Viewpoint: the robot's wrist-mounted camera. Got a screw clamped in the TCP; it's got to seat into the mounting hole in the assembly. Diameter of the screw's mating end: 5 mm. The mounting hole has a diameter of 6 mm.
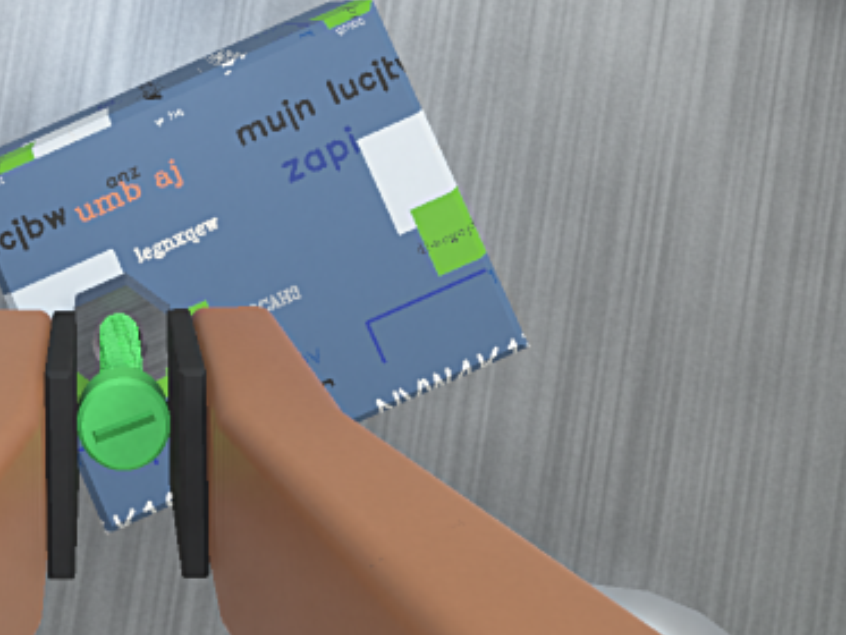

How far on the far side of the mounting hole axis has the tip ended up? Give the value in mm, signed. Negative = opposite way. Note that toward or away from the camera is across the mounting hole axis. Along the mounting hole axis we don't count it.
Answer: -3.8

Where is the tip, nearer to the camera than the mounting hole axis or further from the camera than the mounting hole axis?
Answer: Nearer

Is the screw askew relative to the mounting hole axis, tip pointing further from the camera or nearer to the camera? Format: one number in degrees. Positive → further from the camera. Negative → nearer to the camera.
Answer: -3

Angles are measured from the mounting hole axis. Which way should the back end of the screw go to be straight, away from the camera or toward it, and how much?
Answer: Toward the camera, 3 degrees.
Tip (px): [118, 332]
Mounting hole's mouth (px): [120, 342]
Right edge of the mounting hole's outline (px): [142, 341]
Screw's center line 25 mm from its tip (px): [123, 413]
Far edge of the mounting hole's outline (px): [121, 364]
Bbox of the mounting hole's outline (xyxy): [98, 319, 142, 364]
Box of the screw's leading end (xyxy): [100, 313, 137, 351]
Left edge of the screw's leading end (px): [99, 332]
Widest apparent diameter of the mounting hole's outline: 45 px
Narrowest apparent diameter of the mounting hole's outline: 44 px
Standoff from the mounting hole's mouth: 8.3 mm
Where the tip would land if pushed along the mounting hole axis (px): [118, 314]
